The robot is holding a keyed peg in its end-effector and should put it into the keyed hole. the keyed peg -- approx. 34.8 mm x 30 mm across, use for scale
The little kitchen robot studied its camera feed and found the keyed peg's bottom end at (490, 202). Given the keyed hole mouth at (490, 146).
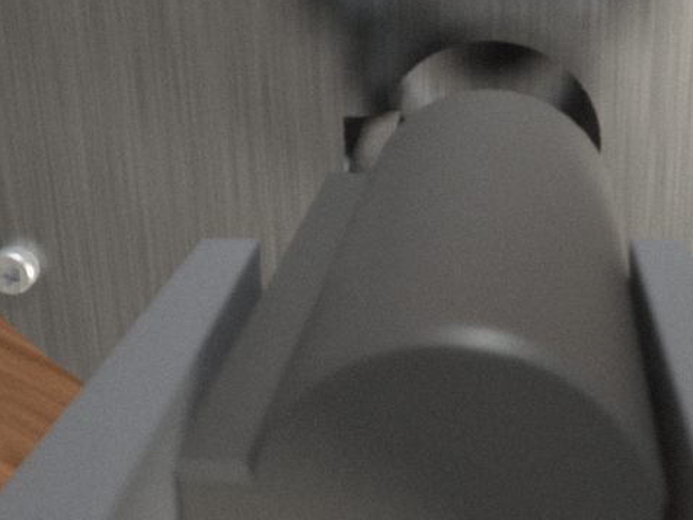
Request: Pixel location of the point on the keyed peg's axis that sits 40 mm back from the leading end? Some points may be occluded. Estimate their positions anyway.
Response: (461, 443)

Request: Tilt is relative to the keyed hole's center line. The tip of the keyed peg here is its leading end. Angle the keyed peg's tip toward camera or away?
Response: toward

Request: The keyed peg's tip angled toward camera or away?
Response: away

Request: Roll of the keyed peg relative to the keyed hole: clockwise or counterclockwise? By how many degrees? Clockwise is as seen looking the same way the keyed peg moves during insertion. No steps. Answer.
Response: 0°

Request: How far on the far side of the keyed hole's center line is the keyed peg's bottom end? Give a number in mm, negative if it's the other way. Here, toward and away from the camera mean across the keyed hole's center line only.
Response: 0.4

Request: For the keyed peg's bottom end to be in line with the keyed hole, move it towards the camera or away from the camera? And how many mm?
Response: Towards, 0.4 mm

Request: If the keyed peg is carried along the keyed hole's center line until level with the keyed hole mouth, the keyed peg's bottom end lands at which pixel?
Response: (491, 148)

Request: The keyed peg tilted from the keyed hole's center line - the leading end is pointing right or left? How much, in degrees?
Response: Right, 3°

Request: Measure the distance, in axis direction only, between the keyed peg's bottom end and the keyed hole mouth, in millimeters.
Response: 14.5 mm

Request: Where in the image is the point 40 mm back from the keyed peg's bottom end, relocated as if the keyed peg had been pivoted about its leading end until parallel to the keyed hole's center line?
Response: (486, 466)
